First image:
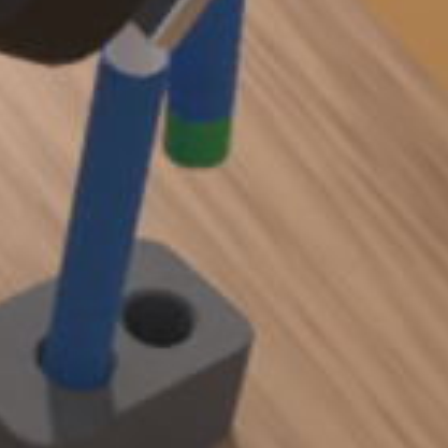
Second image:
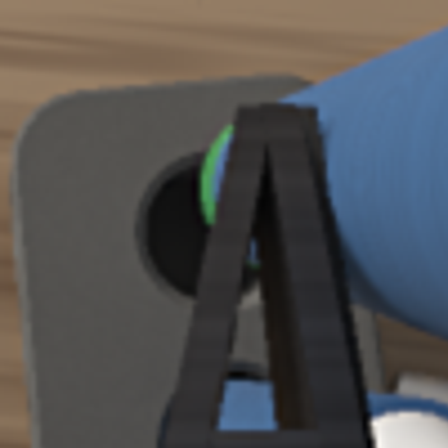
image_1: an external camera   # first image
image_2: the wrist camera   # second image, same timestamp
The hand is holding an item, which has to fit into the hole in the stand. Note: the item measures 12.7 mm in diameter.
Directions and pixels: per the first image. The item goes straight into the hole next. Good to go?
Not yet. Tilt the item's rear end 5 degrees right, pivoting on its leading end. Then guide it straight in.
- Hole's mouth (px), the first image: [158, 317]
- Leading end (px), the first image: [195, 150]
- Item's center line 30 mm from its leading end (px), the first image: [206, 30]
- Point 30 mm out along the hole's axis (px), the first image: [181, 208]
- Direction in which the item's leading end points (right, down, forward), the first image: [0.04, 0.74, 0.67]
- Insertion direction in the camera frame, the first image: [-0.05, 0.75, 0.66]
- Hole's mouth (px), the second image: [215, 231]
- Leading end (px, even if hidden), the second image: [280, 189]
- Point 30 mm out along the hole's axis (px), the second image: [255, 208]
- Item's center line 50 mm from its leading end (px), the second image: [390, 186]
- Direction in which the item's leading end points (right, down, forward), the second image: [0.04, 0.18, 0.98]
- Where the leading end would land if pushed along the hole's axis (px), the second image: [215, 228]
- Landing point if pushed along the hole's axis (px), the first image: [159, 317]
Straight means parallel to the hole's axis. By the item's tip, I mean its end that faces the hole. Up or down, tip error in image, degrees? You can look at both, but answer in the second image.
Up 5°
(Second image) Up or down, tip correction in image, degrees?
Down 5°
